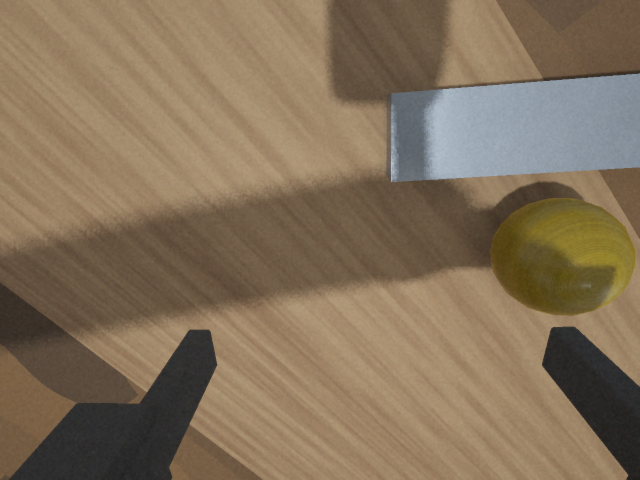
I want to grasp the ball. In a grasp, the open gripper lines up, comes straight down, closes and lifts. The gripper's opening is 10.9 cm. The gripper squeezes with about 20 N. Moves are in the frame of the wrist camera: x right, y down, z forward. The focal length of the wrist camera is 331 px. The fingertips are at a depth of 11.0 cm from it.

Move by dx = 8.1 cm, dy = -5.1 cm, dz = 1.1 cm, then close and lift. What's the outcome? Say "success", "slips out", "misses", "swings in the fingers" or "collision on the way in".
slips out

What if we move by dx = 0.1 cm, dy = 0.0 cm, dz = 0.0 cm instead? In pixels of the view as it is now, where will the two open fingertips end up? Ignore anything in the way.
(216, 347) and (546, 346)

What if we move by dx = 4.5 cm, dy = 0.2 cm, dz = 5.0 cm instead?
(338, 319) and (569, 317)

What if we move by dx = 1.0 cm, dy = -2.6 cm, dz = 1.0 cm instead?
(248, 268) and (553, 263)

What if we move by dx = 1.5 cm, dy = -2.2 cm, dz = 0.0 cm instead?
(257, 284) and (591, 279)
